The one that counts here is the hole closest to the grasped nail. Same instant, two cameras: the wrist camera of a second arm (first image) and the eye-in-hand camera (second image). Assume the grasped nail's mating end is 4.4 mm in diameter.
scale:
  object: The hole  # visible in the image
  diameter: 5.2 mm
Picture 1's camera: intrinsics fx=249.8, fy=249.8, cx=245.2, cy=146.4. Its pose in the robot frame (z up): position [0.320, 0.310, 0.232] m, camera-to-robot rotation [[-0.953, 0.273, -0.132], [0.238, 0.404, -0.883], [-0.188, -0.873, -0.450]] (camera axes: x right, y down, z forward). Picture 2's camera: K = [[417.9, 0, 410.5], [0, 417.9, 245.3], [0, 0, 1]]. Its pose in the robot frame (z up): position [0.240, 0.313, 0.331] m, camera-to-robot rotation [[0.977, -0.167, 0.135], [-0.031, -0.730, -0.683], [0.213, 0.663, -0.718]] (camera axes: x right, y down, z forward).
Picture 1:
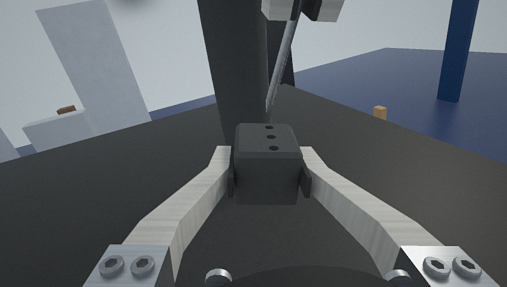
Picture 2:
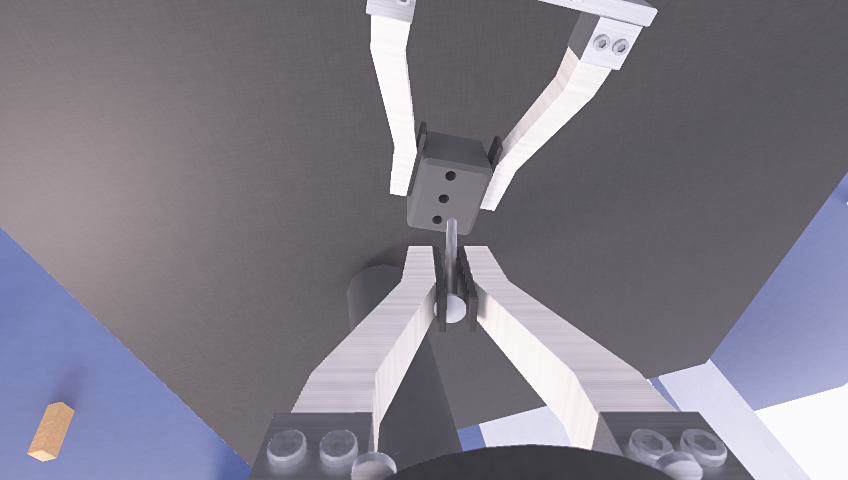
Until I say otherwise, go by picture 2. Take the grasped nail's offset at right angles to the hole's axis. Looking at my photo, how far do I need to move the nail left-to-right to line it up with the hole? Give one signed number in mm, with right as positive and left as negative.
-3 mm
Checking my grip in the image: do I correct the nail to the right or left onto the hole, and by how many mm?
Left, 3 mm
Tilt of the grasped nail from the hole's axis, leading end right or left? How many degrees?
right, 4°
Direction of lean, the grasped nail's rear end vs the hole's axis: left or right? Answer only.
left
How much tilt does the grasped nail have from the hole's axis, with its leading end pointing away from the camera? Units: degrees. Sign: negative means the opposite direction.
16
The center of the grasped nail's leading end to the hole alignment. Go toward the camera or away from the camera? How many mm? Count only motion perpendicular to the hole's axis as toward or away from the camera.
toward, 2 mm
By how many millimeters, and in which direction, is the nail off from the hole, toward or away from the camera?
2 mm away from the camera
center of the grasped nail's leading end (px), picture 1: [267, 112]
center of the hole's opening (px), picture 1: [271, 136]
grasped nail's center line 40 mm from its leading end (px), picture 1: [289, 33]
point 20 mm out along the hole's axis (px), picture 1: [273, 101]
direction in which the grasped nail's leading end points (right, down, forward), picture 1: [-0.18, 0.73, 0.65]
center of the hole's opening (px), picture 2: [443, 198]
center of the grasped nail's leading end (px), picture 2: [452, 217]
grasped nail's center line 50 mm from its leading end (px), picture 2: [451, 267]
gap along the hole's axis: 14 mm
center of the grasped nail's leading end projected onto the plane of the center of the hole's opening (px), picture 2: [449, 200]
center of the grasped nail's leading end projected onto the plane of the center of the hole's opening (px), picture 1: [265, 136]
